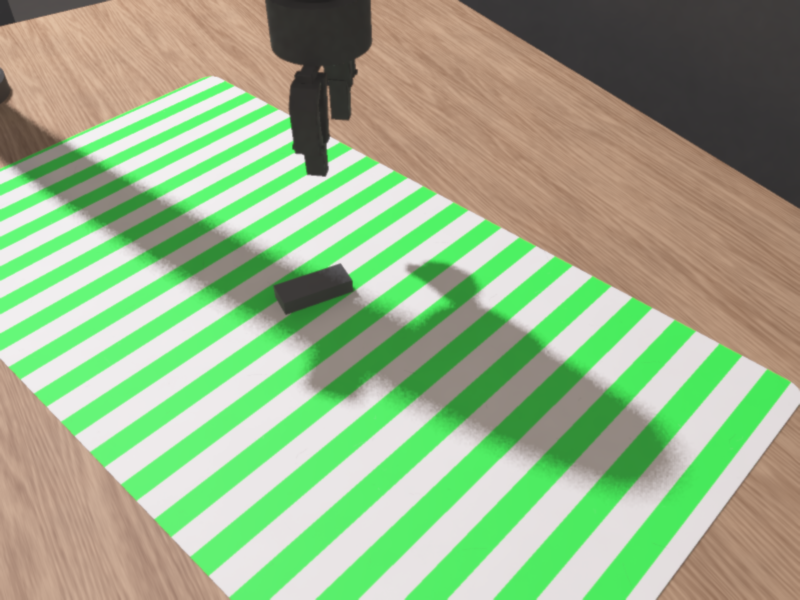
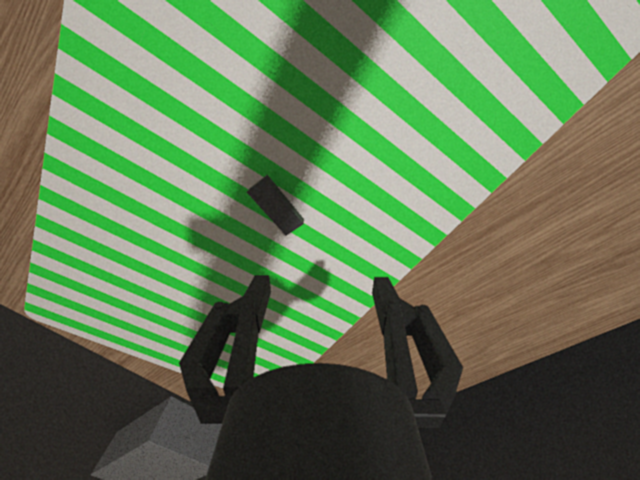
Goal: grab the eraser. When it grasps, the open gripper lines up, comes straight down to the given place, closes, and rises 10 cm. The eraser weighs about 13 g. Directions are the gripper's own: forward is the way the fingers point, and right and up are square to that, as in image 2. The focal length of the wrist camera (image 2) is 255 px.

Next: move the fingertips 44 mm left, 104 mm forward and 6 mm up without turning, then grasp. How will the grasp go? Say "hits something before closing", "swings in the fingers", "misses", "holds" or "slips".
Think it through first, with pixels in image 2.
Open fingertips: (244, 210) and (310, 210)
Their height above the table: 7 mm
Way in: clear.
The fingers overlap it by 6 mm from their tips.
Width at the pads: 31 mm
Once gripped, the pads press on it head-on.
Weight: about 13 g
Center of mass: (276, 206), 5 mm horizontally from the middle of where it's gripped
The pads can hold that.
Answer: holds

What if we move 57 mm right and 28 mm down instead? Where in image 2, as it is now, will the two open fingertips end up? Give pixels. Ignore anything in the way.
(357, 317) and (452, 319)

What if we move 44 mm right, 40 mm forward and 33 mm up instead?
(340, 211) and (431, 212)
